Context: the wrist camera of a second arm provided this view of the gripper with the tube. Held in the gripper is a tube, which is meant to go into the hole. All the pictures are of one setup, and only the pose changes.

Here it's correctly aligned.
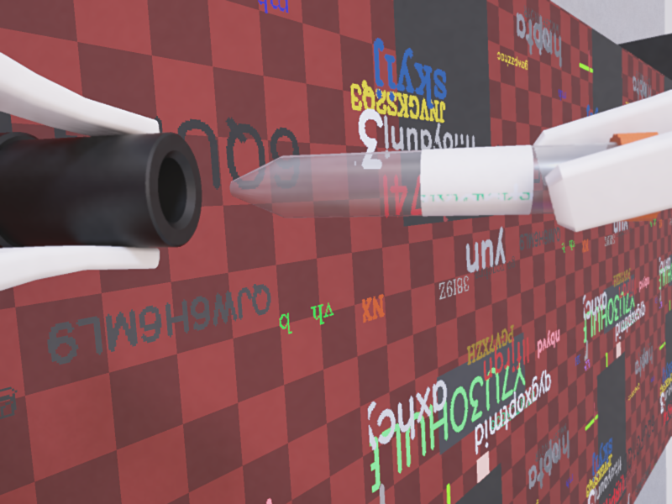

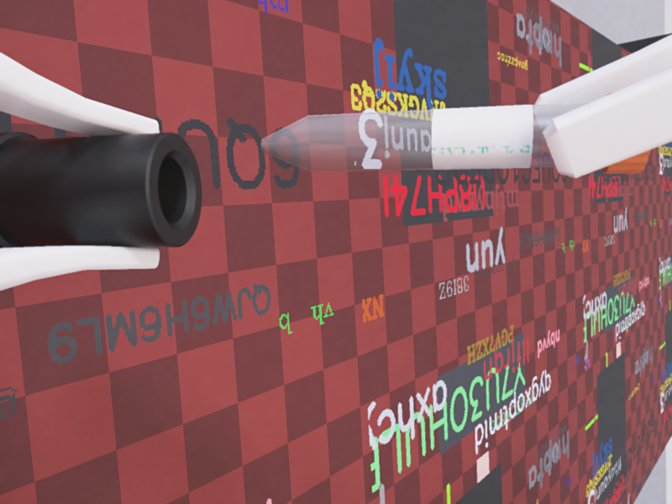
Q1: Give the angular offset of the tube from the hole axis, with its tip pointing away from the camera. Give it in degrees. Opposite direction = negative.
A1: 2.3
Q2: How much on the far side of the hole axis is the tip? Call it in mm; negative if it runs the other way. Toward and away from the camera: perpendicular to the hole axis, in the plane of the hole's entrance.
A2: 13.5
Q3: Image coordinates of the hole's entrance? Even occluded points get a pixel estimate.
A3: [178, 190]

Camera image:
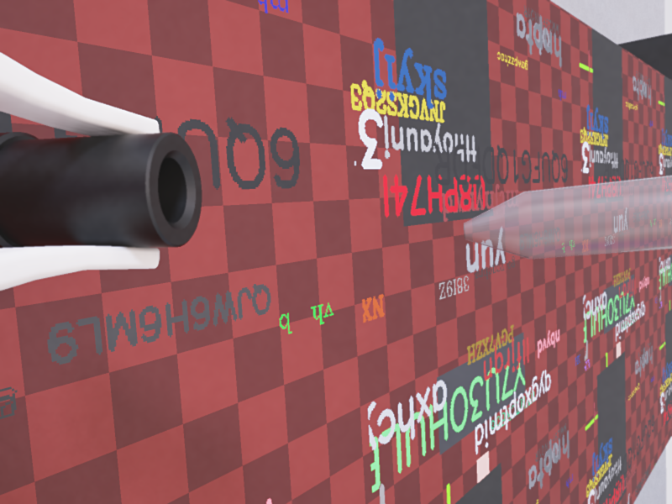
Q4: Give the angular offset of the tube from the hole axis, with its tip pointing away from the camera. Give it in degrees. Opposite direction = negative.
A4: 3.6
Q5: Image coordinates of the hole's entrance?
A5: [178, 190]

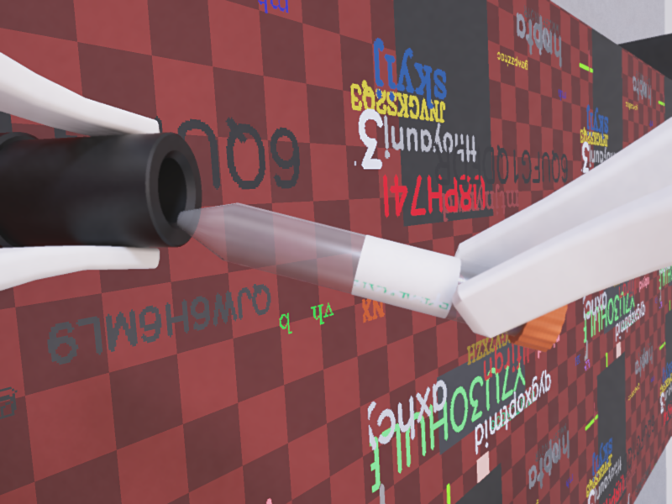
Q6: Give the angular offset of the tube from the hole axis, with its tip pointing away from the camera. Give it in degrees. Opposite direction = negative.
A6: -7.0
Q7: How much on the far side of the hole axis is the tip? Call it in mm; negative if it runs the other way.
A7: -0.7
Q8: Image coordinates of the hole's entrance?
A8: [178, 190]

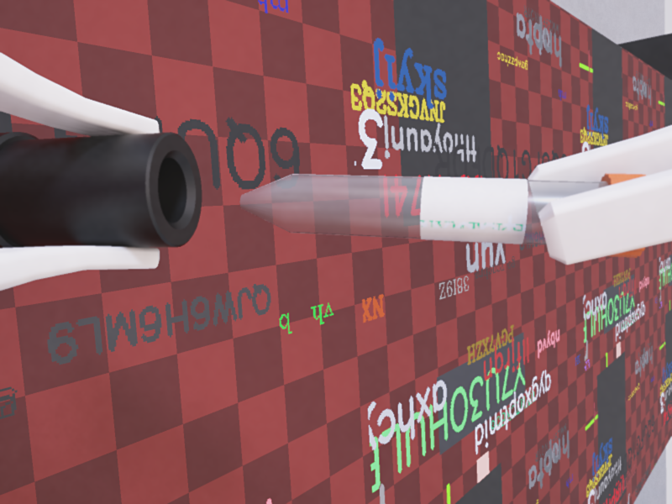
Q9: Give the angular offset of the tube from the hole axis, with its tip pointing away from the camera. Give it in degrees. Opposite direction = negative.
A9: 0.4
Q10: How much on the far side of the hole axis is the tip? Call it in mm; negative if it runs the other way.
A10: 5.0
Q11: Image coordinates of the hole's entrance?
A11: [178, 190]

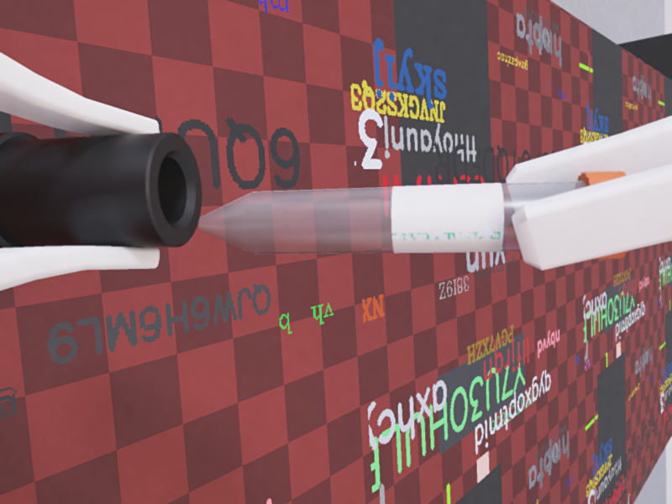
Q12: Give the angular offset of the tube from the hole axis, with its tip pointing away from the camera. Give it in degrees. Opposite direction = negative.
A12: -2.4
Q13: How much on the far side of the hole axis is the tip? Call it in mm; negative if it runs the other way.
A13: -3.6
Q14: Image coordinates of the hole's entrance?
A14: [178, 190]

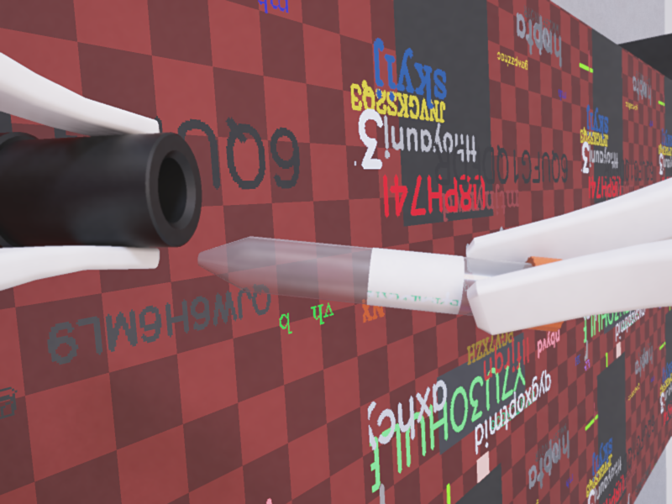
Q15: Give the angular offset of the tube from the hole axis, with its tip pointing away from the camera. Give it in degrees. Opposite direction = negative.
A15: -6.2
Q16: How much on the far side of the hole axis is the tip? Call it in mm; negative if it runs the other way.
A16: 7.3
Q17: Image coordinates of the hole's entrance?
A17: [178, 190]

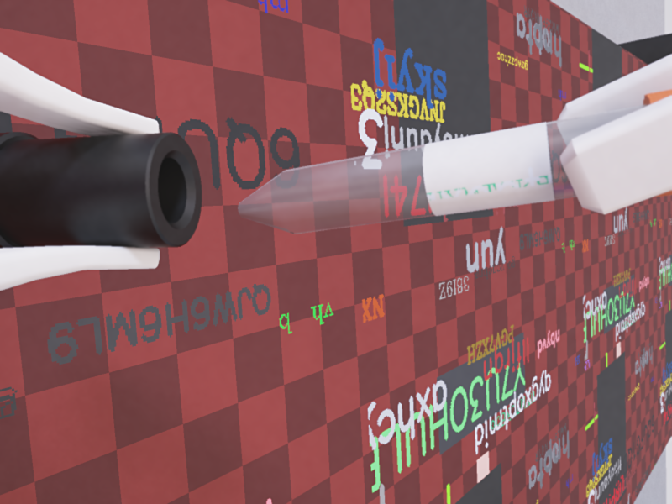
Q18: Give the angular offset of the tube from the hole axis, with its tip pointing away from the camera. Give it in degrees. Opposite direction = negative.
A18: 9.5
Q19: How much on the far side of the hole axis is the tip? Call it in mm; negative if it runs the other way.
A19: -2.6
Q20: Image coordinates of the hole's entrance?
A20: [178, 190]
